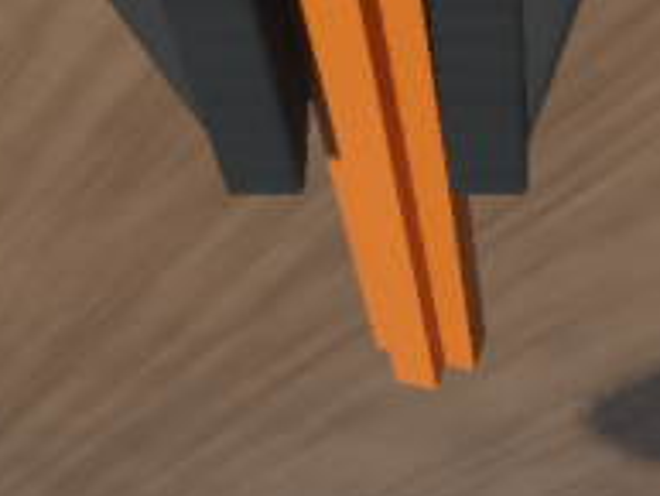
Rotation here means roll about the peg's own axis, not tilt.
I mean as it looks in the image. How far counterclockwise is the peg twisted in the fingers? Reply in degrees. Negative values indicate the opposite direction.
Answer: -15.7

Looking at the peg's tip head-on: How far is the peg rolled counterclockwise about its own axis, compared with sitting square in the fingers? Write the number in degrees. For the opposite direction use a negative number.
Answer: 15.7

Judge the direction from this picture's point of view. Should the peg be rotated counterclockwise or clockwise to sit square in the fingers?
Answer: Counterclockwise
